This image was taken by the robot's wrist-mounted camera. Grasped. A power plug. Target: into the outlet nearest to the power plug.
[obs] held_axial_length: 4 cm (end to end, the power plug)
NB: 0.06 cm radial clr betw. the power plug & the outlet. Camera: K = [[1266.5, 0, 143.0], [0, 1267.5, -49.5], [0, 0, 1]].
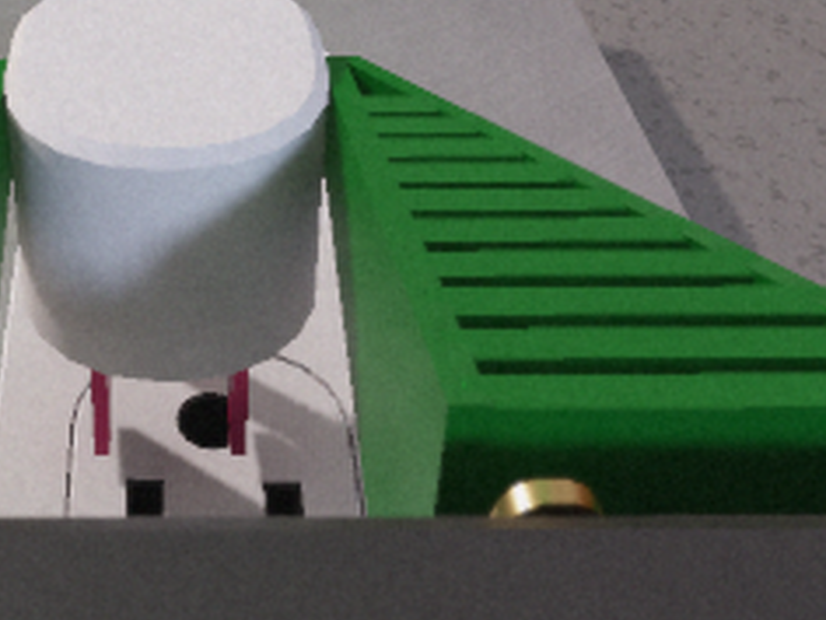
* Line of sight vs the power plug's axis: 43 deg

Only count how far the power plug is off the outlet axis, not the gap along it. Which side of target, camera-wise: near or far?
Far.

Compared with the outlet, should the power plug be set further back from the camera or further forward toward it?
Further forward
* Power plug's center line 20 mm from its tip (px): (168, 232)

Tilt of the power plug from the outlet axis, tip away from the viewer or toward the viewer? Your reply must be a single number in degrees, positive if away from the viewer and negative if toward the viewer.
-2

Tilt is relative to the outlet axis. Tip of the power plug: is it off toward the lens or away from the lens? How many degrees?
Toward the lens, 2°

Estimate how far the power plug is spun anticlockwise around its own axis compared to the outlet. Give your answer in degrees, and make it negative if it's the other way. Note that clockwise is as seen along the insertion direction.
0

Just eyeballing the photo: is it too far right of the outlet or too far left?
It's too far left.

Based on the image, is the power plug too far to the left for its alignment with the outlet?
Yes
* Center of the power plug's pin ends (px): (169, 390)
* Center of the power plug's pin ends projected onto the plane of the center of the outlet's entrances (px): (169, 399)

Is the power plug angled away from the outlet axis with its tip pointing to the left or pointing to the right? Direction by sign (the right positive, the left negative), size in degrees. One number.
2

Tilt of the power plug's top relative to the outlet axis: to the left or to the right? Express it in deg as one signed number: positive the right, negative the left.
-2
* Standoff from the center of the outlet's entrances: 1 mm
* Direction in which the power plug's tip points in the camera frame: [0.02, 0.88, 0.47]
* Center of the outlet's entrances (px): (213, 471)
